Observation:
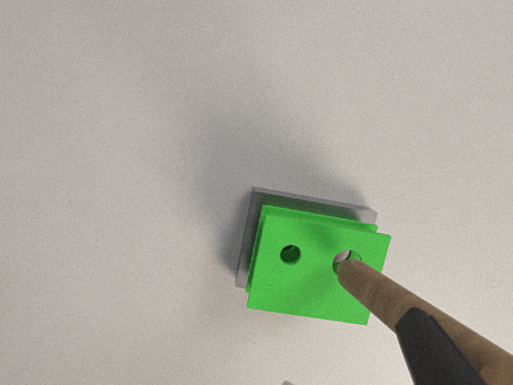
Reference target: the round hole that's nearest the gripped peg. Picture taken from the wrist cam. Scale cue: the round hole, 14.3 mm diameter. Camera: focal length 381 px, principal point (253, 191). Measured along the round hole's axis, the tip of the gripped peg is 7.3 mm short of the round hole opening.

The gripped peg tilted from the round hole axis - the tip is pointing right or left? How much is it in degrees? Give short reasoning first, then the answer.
Tip at (345, 269)
50 mm back along its center line: (407, 315)
If it were straight, that would be at (392, 332)
The difference has a component of 13.8 px right
At about 3.06 px/mm, that's 13.8 / 3.06 = 4.5 mm
Its rear end leans asin(4.5 / 50) = 5° that way, so its tip points left
Answer: left, 5°

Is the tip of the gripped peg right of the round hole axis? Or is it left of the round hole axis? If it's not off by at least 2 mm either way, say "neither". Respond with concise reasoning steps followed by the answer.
Tip at (345, 269), round hole at (347, 264)
Gap along the axis ≈ 7.3 mm
Pushed straight in, it lands at (340, 262)
Its miss has a component of 6.7 px left
Scale that way ≈ 2.11 px/mm
Offset = 6.7 / 2.11 = 3.2 mm
Answer: left

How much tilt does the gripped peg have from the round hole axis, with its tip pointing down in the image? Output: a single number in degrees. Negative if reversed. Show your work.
Tip at (345, 269)
50 mm back along its center line: (407, 315)
If it were straight, that would be at (392, 332)
The difference has a component of 16.4 px up in the image
At about 2.87 px/mm, that's 16.4 / 2.87 = 5.7 mm
Its rear end leans asin(5.7 / 50) = 7° that way, so its tip points down in the image
Answer: 7

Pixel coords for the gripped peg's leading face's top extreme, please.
(345, 260)

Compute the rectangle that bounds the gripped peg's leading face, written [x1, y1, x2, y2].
[337, 260, 353, 277]

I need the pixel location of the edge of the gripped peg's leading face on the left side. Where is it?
(337, 269)

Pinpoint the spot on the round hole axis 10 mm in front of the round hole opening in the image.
(354, 273)

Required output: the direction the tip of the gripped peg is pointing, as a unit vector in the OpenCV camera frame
[-0.16, -0.09, 0.98]

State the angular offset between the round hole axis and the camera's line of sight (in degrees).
29°

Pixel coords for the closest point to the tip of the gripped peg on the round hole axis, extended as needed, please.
(352, 270)
